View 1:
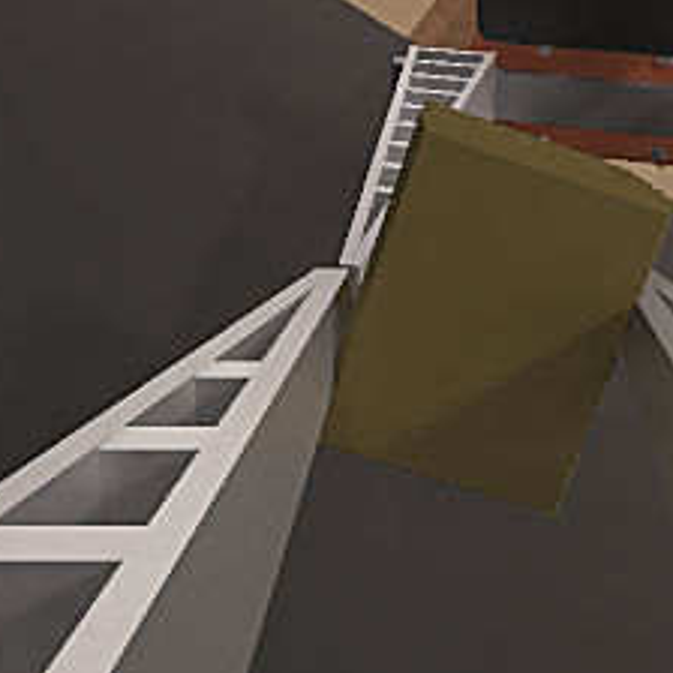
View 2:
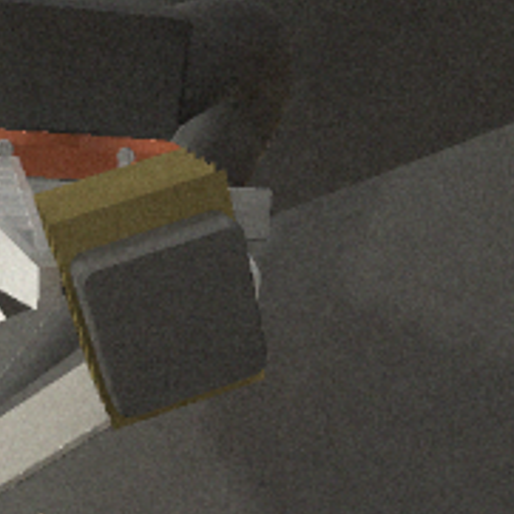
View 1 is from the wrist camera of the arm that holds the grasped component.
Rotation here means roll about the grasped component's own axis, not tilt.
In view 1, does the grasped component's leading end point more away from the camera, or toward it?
Away
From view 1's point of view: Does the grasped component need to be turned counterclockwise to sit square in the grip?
Yes
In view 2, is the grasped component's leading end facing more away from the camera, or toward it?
Toward
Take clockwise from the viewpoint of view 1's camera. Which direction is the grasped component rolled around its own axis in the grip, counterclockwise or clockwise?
Clockwise
